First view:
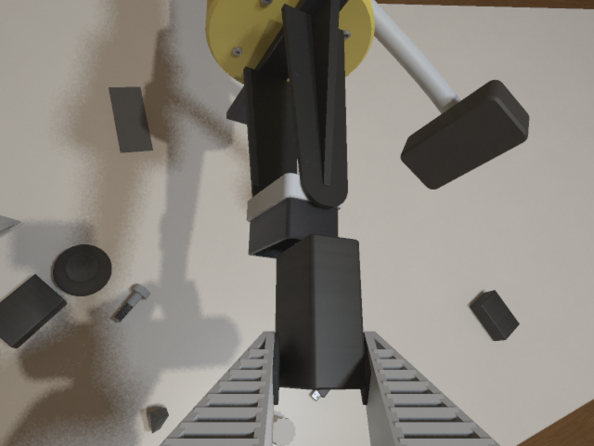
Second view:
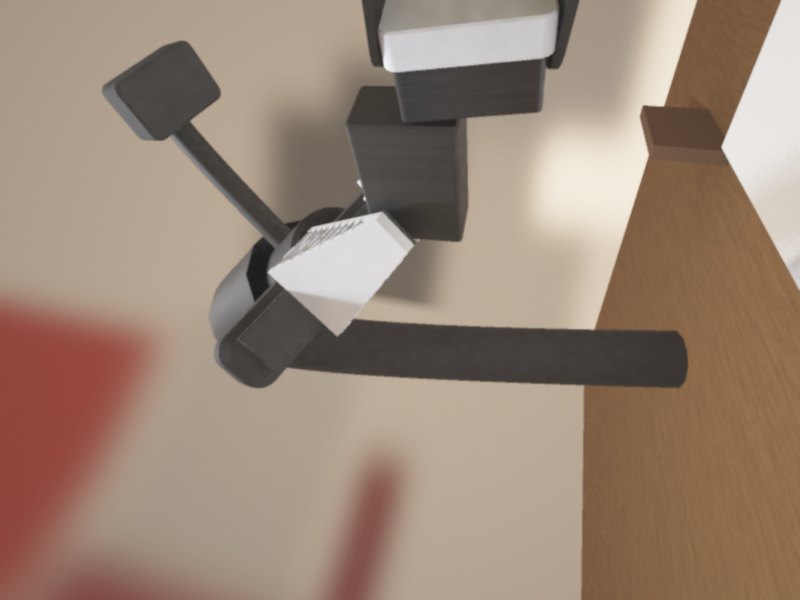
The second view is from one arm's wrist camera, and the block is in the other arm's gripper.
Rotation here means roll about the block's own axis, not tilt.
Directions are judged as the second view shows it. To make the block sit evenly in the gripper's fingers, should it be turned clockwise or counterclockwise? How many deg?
24° clockwise
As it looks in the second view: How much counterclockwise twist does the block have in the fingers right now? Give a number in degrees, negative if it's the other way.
24
